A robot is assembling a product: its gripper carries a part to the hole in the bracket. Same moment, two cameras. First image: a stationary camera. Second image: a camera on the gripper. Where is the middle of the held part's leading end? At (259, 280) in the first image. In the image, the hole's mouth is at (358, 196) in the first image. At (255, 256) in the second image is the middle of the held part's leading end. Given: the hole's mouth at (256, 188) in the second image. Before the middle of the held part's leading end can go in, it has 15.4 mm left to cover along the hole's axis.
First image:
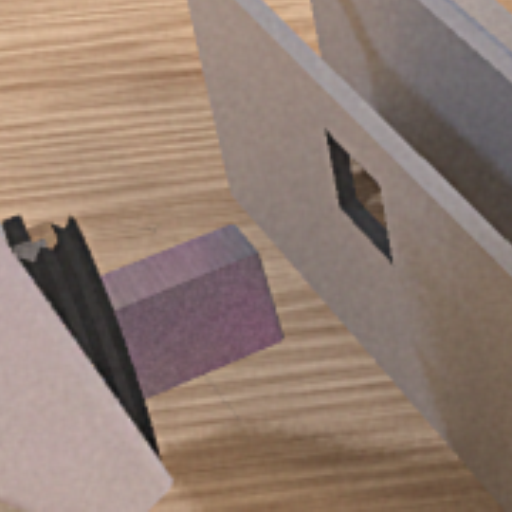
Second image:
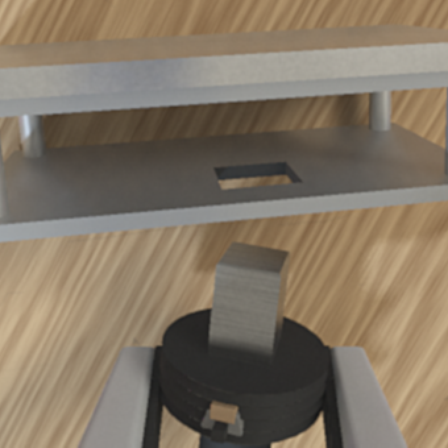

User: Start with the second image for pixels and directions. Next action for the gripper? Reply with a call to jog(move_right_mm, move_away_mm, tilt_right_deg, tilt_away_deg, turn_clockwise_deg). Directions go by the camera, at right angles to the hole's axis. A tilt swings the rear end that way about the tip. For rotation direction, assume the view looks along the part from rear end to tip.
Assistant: jog(0.8, -5.0, 8, 1, 21)

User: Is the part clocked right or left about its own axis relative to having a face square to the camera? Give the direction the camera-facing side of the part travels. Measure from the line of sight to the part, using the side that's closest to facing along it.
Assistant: Left

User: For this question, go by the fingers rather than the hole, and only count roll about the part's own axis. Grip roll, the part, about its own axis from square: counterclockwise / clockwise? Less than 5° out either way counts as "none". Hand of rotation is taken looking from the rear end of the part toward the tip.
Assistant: Counterclockwise

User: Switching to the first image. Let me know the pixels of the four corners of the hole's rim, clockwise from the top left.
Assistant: (324, 128), (379, 185), (393, 265), (339, 207)

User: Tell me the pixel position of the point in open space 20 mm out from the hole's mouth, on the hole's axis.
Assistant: (221, 268)

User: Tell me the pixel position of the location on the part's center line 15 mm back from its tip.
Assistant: (146, 326)

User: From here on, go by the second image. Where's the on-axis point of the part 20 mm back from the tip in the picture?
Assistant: (245, 349)

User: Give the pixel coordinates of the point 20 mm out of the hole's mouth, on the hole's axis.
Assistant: (260, 289)

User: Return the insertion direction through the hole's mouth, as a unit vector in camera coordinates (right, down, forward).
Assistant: [-0.04, -0.98, -0.21]

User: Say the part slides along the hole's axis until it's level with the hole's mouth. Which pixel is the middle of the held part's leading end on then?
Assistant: (251, 181)

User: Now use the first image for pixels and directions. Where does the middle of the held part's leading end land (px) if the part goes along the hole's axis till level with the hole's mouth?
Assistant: (363, 224)
